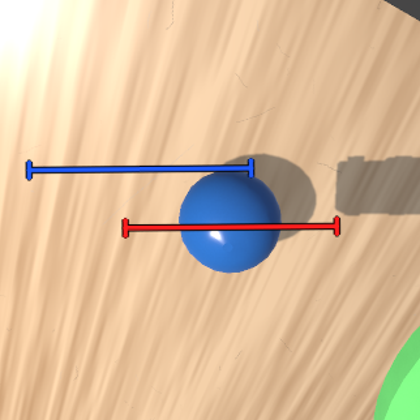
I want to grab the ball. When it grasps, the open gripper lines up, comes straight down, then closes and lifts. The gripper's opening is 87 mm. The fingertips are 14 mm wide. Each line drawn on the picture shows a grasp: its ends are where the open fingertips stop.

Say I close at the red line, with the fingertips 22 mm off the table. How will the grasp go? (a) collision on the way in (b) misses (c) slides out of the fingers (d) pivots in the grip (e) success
e
